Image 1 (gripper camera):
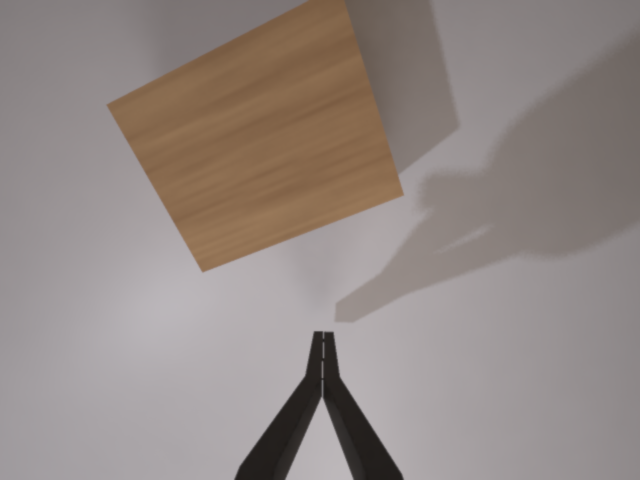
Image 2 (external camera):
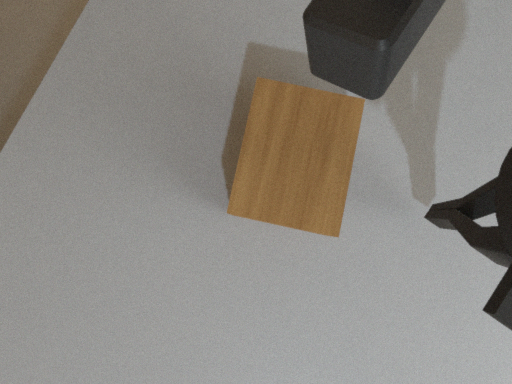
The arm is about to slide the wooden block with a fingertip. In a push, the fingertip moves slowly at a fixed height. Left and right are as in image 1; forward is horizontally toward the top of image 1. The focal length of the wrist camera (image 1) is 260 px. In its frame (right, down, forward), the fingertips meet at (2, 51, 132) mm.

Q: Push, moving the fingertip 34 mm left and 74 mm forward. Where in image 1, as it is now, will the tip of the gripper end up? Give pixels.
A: (244, 192)

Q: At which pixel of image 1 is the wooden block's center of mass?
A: (270, 152)

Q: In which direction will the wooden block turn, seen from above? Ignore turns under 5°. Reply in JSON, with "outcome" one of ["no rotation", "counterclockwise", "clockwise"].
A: {"outcome": "clockwise"}
